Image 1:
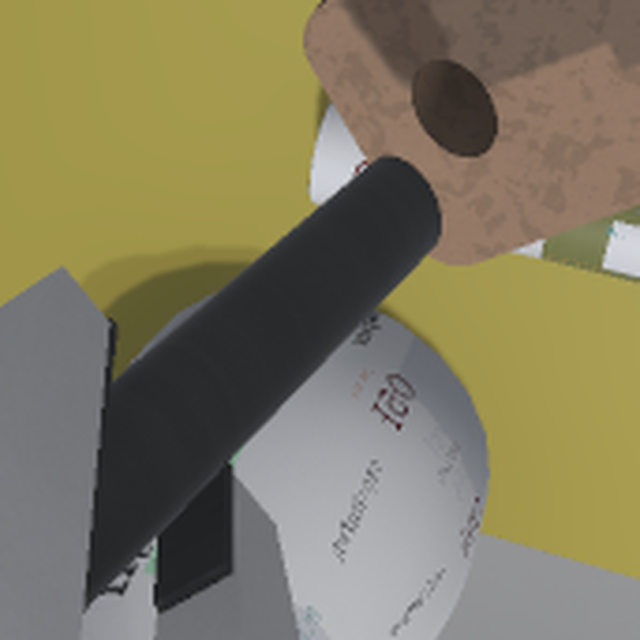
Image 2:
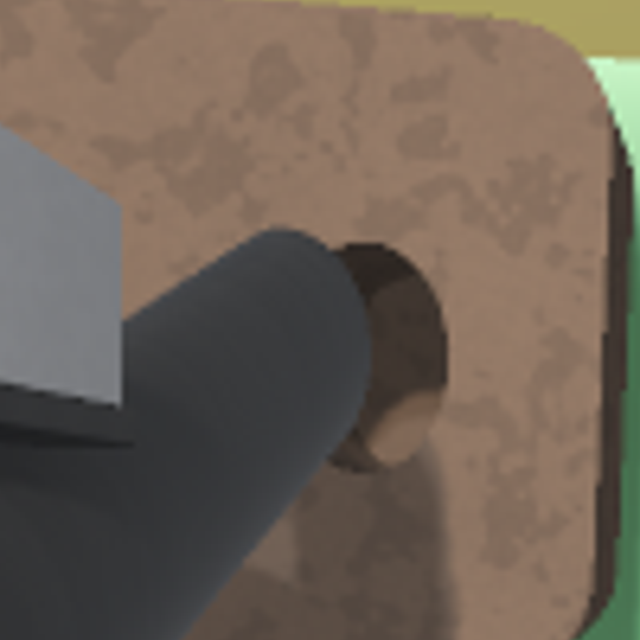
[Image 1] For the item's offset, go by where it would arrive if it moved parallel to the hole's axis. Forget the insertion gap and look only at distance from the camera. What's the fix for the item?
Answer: Move it away from the camera.
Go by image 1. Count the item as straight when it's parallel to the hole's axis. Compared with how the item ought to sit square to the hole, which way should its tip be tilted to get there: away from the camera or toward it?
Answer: Toward it
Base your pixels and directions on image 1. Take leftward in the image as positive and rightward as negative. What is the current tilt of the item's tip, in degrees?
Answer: -9°
